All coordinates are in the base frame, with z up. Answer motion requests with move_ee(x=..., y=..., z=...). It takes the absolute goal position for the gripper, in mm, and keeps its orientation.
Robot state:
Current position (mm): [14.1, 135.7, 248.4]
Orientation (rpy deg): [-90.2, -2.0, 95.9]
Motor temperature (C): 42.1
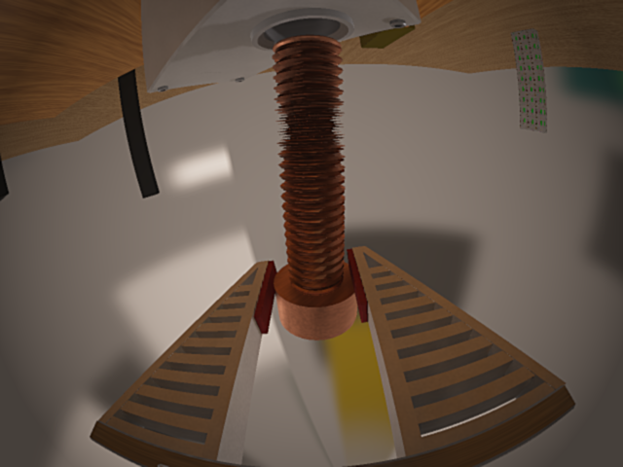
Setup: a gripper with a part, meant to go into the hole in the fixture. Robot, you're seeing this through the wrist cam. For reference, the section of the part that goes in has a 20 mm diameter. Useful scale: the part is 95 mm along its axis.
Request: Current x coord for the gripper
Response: 14.1
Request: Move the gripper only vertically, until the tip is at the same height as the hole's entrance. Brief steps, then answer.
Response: Now at [14.1, 135.7, 248.4]
Move by [0.0, 0.0, -2.7]
x: 14.1 + 0.0 = 14.1
y: 135.7 + 0.0 = 135.7
z: 248.4 - 2.7 = 245.7
=> move_ee(x=14.1, y=135.7, z=245.7)
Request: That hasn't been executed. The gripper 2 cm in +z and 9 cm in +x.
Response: move_ee(x=104.1, y=135.7, z=268.4)
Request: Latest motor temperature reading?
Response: 42.1 C
